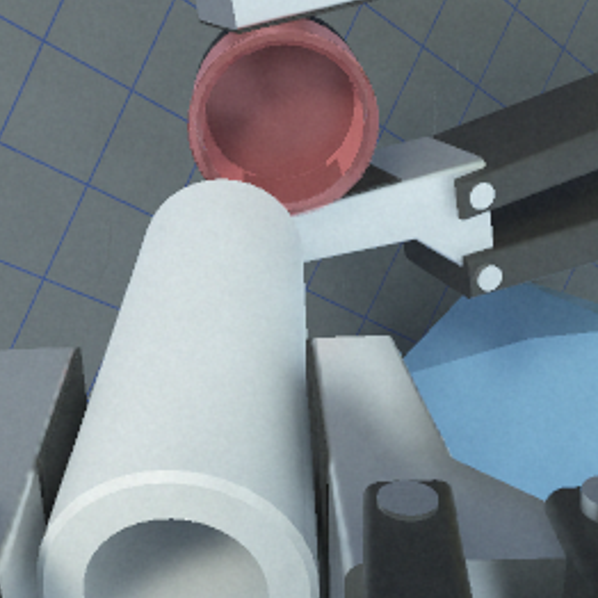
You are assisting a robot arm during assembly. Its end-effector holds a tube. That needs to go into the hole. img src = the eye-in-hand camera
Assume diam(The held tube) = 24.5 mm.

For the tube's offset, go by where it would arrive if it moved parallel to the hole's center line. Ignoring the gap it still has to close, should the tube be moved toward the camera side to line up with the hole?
Yes
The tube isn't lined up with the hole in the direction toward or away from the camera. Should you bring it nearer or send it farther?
Nearer
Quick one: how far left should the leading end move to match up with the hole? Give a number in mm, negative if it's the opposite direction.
-9.8
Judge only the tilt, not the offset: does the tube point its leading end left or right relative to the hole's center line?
Right
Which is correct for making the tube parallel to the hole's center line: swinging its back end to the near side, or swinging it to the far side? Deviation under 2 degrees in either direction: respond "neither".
neither
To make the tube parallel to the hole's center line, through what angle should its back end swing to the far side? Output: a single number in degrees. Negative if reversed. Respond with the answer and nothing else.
-1
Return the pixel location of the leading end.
(222, 255)
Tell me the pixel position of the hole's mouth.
(282, 127)
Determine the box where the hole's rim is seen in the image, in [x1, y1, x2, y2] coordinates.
[202, 46, 364, 204]
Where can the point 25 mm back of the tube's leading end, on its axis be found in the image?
(212, 327)
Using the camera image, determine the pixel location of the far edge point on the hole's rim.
(284, 204)
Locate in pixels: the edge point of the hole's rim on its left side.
(202, 131)
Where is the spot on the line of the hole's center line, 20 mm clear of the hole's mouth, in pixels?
(288, 163)
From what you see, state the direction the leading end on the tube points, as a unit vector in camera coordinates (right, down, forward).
[0.08, -0.41, 0.91]
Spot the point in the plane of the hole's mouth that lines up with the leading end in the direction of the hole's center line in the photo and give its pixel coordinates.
(223, 240)
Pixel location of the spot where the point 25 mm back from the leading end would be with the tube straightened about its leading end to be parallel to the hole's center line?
(219, 322)
